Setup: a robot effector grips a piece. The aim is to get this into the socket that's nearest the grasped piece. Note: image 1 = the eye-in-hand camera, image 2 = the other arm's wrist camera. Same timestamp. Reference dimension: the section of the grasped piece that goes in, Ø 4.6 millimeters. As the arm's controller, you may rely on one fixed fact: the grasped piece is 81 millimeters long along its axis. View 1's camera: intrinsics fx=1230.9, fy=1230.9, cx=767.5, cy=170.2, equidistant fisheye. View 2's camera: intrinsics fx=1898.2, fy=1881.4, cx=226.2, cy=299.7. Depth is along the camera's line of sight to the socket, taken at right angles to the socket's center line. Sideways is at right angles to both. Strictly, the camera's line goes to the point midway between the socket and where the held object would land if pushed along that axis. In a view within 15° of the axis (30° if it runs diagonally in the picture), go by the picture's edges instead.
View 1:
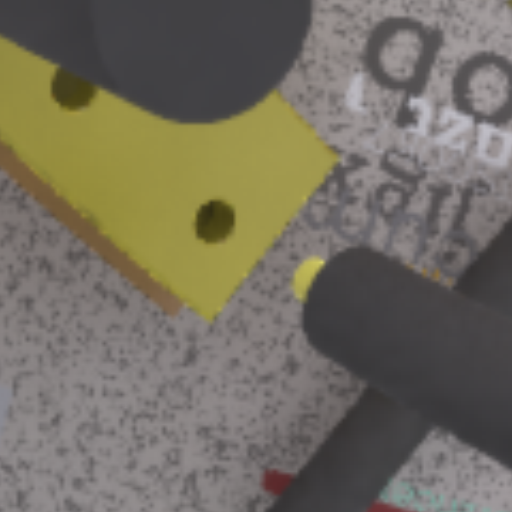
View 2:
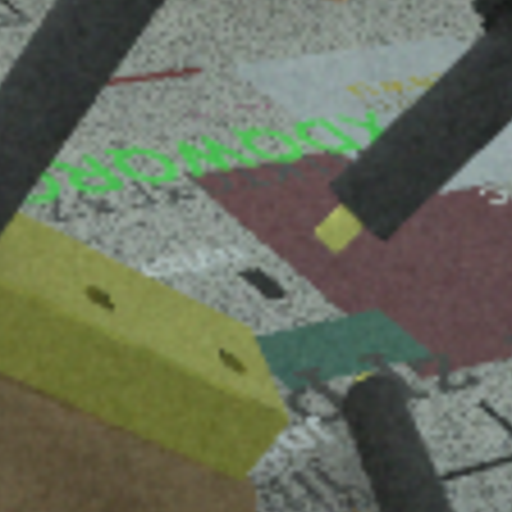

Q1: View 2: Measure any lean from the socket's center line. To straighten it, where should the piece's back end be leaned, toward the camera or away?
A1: It should be leaned toward the camera.

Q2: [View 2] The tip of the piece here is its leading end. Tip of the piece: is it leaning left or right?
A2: Left.

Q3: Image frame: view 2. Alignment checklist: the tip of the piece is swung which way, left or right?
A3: left
